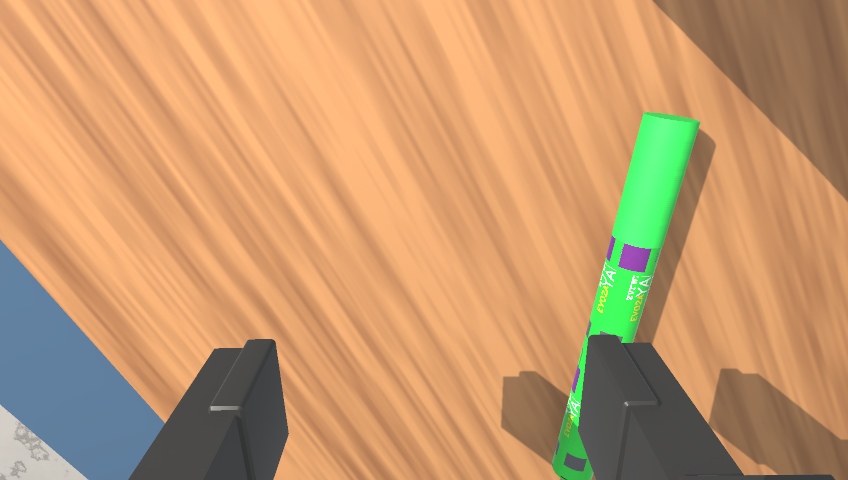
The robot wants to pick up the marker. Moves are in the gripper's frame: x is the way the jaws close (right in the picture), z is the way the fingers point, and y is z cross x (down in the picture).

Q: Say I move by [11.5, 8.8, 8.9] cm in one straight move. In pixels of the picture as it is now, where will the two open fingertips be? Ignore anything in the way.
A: [622, 422] and [773, 420]

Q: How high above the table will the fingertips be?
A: -1.2 cm

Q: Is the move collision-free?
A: No.

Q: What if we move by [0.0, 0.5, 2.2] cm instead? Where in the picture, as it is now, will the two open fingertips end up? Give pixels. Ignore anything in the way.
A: [306, 351] and [557, 347]

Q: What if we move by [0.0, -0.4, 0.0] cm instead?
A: [281, 374] and [583, 371]

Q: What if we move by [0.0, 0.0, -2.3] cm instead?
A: [250, 470] and [617, 466]

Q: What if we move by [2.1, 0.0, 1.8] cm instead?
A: [385, 340] and [647, 337]
